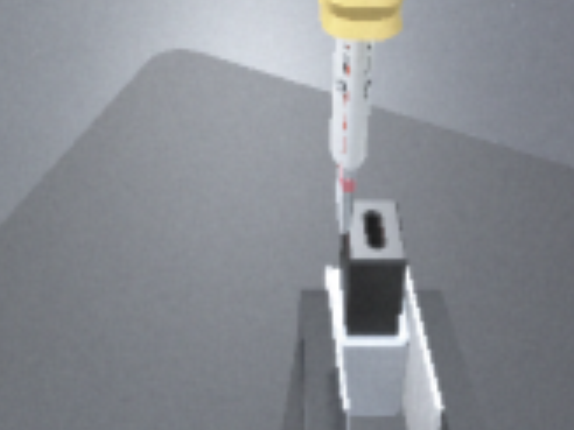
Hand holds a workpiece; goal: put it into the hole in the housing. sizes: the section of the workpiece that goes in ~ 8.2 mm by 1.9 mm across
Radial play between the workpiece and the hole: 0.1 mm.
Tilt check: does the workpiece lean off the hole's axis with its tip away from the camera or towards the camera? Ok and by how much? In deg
2° away
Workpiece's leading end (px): (342, 222)
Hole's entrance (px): (374, 229)
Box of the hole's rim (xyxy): [365, 212, 383, 247]
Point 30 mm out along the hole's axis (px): (388, 49)
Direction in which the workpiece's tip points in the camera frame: [0.00, 0.80, 0.60]
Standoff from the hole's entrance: 1 mm
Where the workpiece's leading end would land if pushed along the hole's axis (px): (342, 228)
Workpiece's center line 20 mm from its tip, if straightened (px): (349, 106)
